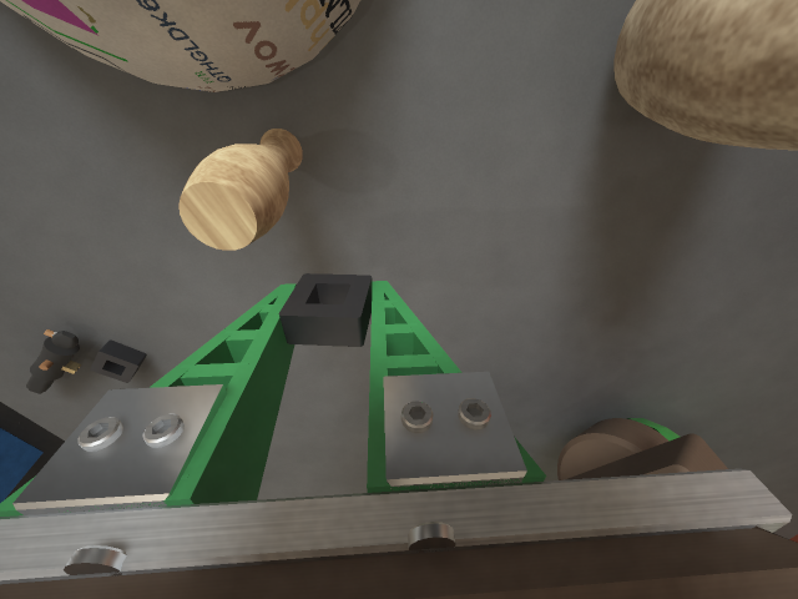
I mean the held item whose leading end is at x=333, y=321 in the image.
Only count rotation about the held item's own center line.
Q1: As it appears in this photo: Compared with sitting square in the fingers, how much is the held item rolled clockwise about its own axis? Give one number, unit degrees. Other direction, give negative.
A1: +8

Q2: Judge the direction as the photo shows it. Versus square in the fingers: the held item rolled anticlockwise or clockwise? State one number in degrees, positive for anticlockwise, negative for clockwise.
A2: -8

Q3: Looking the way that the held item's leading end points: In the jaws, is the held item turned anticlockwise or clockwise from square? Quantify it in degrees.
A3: 8 degrees clockwise
